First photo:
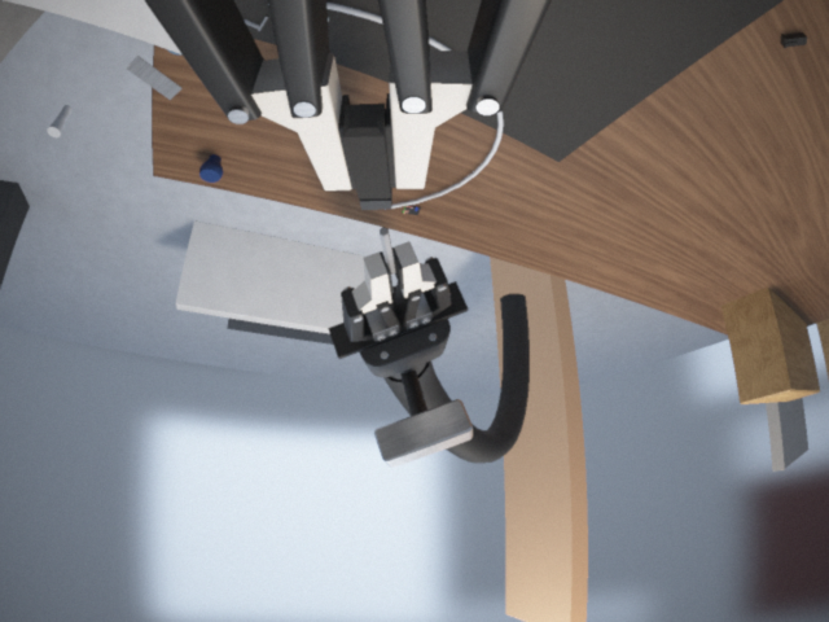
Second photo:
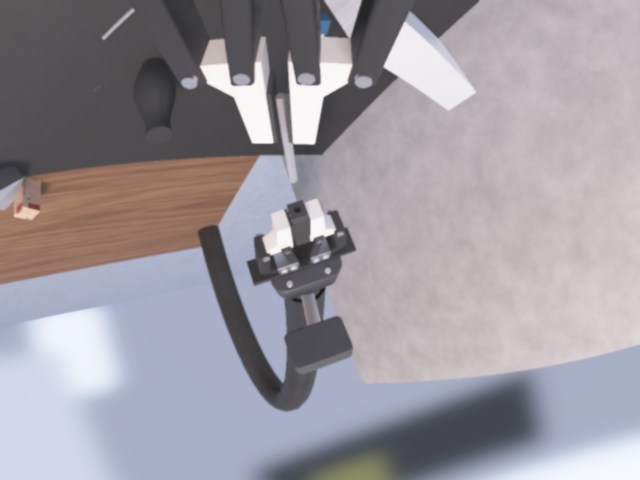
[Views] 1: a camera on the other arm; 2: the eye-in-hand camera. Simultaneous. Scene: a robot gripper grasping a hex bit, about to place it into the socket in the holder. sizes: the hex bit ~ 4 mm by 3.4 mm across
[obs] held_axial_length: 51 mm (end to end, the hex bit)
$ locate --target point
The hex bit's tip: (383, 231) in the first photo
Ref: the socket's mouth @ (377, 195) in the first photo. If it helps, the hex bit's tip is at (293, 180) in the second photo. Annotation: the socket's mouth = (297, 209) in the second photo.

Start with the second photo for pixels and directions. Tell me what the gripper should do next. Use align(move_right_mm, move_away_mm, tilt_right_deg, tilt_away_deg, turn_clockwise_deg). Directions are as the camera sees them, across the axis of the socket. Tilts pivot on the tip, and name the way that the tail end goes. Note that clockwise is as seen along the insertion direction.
align(0.0, 0.0, 1, 0, 0)
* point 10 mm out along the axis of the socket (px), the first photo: (379, 209)
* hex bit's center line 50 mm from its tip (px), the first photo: (392, 270)
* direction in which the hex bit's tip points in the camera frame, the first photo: [-0.01, -0.20, -0.98]
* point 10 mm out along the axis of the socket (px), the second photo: (296, 200)
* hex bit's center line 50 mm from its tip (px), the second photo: (280, 98)
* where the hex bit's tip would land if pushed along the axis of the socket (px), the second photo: (297, 209)
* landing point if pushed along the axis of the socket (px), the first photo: (377, 195)
